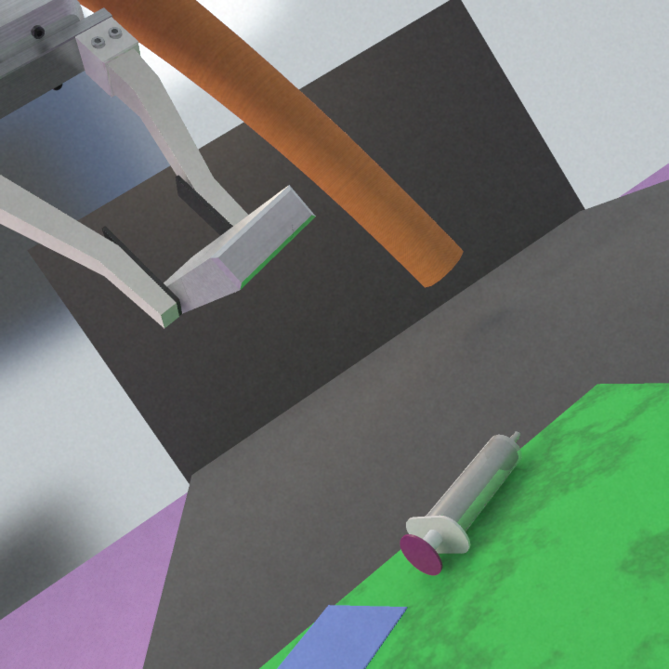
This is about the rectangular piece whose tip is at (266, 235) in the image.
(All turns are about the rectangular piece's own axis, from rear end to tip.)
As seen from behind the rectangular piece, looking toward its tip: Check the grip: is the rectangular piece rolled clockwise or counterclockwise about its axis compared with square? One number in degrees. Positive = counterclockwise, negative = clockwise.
-4.6
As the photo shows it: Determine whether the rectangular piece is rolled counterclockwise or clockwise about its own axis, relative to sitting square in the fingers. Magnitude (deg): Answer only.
Counterclockwise, 4.6°
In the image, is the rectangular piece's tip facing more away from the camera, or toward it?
Toward
